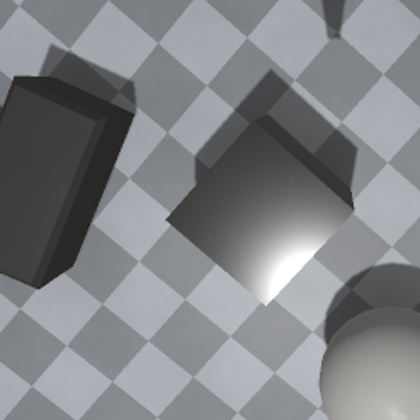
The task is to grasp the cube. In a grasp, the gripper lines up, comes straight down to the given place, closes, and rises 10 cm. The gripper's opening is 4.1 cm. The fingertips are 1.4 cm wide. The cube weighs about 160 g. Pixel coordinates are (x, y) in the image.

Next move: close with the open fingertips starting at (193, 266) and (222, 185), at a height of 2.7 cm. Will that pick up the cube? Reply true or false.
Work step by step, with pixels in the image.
Way in: a finger hits the cube at (194, 189).
Answer: false
